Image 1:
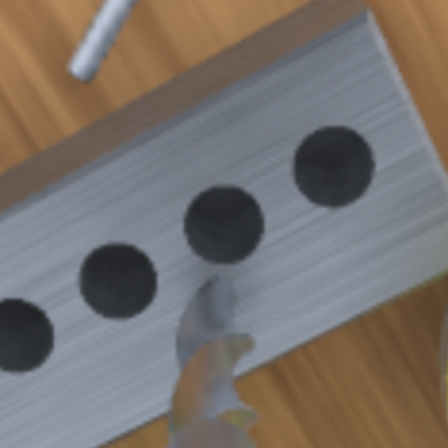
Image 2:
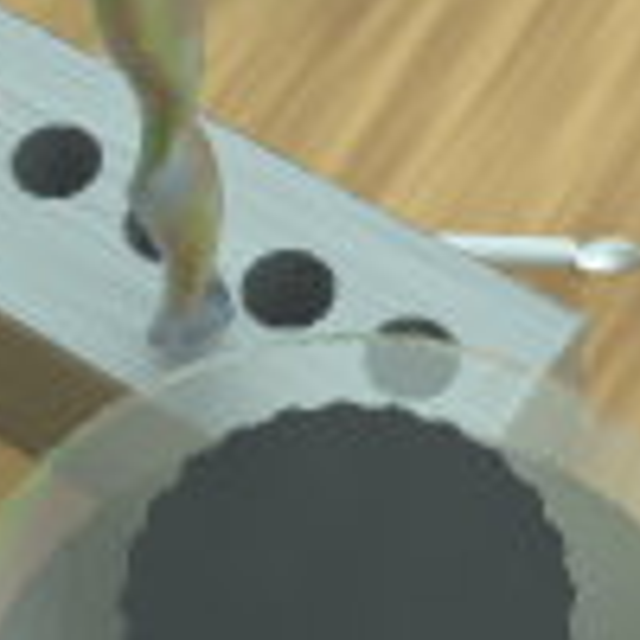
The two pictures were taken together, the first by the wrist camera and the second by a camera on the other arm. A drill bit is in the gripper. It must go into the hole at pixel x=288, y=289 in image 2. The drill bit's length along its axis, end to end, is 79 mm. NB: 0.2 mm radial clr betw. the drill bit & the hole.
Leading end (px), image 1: (217, 309)
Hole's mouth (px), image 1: (224, 225)
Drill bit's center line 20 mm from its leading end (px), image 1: (215, 370)
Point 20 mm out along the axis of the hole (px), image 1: (225, 278)
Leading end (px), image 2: (190, 325)
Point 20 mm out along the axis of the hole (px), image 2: (278, 160)
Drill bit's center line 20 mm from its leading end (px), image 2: (173, 194)
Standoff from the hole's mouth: 0.2 mm
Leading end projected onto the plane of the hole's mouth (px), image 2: (191, 326)
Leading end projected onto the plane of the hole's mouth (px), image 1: (217, 309)
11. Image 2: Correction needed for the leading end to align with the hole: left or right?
Right
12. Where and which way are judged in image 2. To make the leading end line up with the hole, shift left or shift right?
Right
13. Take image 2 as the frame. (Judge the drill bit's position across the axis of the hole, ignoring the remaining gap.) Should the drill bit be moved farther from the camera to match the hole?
Yes
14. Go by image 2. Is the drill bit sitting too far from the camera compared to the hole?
No
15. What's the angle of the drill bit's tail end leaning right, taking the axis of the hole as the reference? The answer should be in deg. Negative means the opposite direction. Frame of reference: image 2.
0
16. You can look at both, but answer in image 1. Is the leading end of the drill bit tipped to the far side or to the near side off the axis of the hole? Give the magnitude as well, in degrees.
0°
